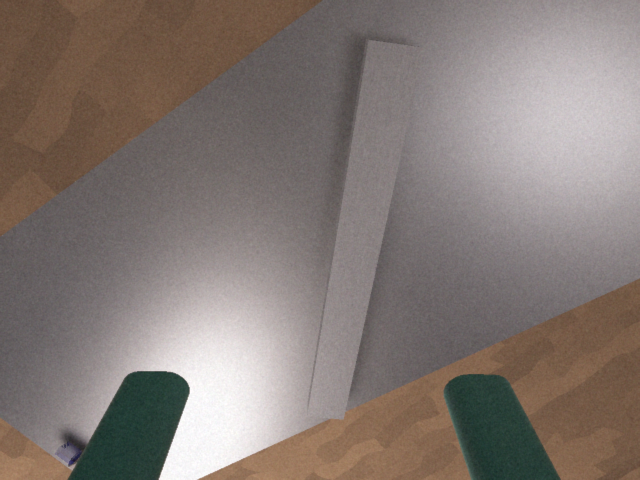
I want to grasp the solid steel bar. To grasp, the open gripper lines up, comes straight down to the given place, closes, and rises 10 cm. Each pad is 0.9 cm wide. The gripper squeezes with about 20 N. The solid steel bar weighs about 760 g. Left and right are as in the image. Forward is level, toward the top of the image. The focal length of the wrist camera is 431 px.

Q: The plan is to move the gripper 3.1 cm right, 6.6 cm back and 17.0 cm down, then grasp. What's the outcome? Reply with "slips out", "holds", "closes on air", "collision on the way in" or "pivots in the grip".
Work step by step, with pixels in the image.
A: Open fingertips: (327, 263) and (410, 264)
Their height above the table: 0.8 cm
Way in: clear.
The fingers overlap it by 0.6 cm from their tips.
Width at the pads: 2.7 cm
Once gripped, the pads press on it about 5° from head-on.
Weight: about 760 g
Center of mass: (352, 265), 0.2 cm horizontally from the middle of where it's gripped
The pads can hold that.
Answer: holds

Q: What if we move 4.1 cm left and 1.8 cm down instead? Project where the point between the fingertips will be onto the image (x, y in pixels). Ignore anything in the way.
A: (151, 331)

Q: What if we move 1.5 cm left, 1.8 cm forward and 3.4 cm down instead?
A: (259, 234)

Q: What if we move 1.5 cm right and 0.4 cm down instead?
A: (386, 370)
